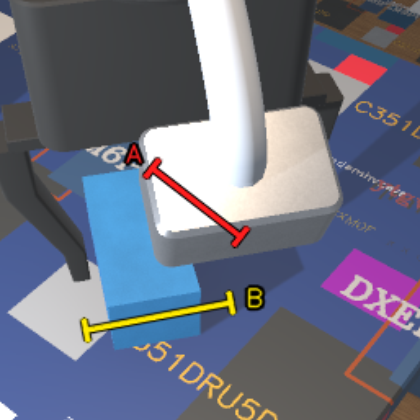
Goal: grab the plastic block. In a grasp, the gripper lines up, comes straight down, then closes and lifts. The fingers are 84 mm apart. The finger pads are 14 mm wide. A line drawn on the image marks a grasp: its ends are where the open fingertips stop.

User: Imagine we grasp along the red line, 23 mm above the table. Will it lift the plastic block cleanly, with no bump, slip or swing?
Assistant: No.
